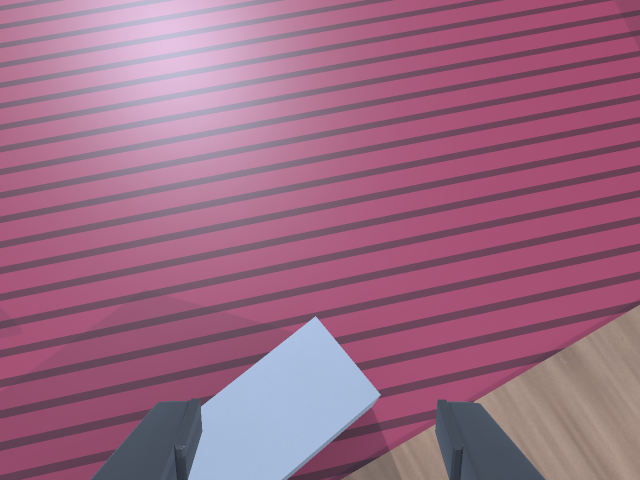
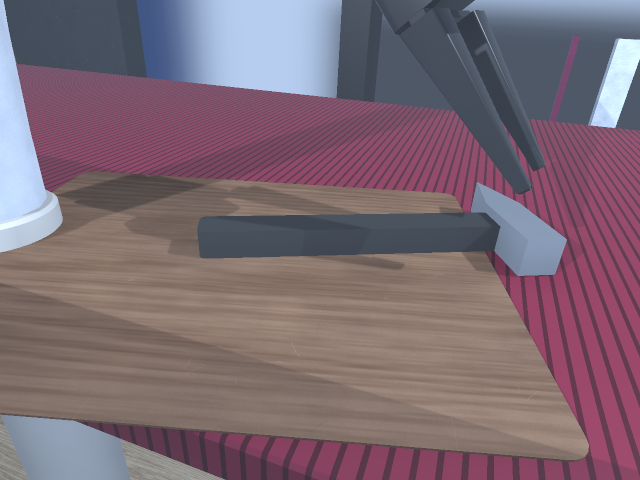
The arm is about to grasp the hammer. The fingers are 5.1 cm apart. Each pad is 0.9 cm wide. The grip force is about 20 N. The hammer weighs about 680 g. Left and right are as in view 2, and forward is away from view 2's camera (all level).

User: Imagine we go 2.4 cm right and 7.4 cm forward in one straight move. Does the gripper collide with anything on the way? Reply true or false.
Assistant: false
